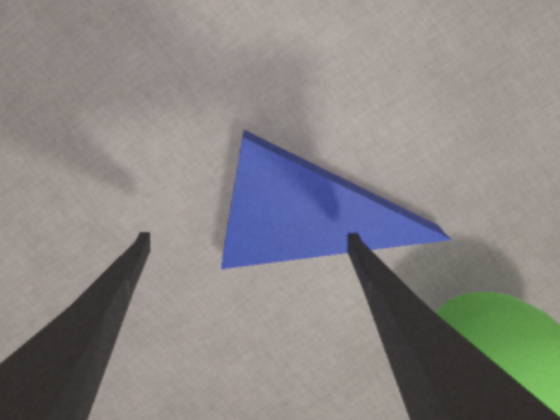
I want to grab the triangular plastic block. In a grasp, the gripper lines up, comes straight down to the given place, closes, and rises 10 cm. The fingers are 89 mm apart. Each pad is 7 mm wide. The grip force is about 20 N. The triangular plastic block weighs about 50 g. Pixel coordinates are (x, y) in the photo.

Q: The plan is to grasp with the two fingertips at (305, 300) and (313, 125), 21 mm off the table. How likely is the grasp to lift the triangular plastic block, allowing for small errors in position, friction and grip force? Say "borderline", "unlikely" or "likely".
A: unlikely
